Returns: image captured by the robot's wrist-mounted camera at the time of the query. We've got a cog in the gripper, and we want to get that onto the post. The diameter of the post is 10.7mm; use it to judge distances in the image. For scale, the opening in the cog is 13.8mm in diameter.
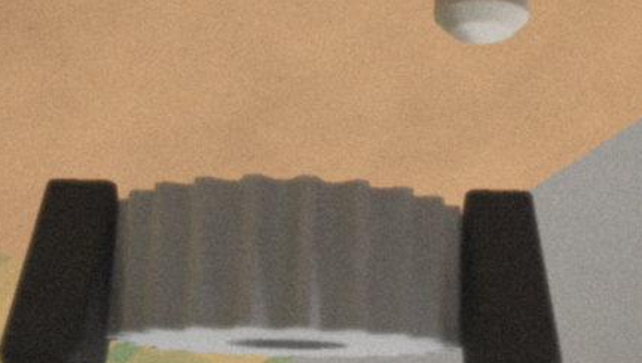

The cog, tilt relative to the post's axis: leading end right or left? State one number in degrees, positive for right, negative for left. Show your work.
Leading end at [292, 212]
10 mm back along its center line: [288, 299]
If it were straight, that would be at [289, 299]
The difference has a component of 0.4 px left
At about 8.79 px/mm, that's 0.4 / 8.79 = 0.0 mm
Its rear end leans asin(0.0 / 10) = 0° that way
=> 0
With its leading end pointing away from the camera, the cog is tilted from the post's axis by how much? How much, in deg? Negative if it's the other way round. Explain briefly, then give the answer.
Leading end at [292, 212]
10 mm back along its center line: [288, 299]
If it were straight, that would be at [289, 299]
The difference has a component of 0.1 px away from the camera
At about 1.3 px/mm, that's 0.1 / 1.3 = 0.1 mm
Its rear end leans asin(0.1 / 10) = 1° that way, so its leading end points towards the camera
=> -1
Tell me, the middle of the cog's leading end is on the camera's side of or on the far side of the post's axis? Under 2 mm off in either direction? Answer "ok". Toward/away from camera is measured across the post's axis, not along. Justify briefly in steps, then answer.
Leading end at [292, 212], post at [481, 32]
Gap along the axis ≈ 18.4 mm
Pushed straight on, it lands at [298, 63]
Its miss has a component of 33.2 px away from the camera
Scale that way ≈ 2.92 px/mm
Offset = 33.2 / 2.92 = 11.4 mm
=> Far side
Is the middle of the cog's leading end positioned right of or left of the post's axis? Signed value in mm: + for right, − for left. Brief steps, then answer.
Leading end at [292, 212], post at [481, 32]
Gap along the axis ≈ 18.4 mm
Pushed straight on, it lands at [298, 63]
Its miss has a component of 182.0 px left
Scale that way ≈ 8.55 px/mm
Offset = 182.0 / 8.55 = 21.3 mm
=> -21.3
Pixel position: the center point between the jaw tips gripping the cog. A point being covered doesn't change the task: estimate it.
[292, 225]
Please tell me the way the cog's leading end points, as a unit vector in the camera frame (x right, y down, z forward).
[0.02, -0.95, 0.32]
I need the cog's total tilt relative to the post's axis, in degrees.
0
